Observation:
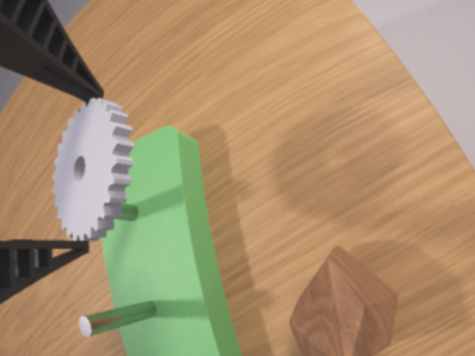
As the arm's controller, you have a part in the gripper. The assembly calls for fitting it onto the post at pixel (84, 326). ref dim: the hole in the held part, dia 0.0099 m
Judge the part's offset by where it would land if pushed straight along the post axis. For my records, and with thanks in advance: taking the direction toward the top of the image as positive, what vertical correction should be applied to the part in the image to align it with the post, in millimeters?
-62 mm
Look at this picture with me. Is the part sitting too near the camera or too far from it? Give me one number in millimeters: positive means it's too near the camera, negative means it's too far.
+23 mm
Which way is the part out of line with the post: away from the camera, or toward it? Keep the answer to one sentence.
It is out of line toward the camera.
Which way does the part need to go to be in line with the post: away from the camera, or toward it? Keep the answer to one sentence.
It needs to go away from the camera.
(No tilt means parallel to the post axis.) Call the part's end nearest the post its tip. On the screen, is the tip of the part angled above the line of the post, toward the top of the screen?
Yes
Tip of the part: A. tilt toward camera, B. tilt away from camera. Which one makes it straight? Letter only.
B
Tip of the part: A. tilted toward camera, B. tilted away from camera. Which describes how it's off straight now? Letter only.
A
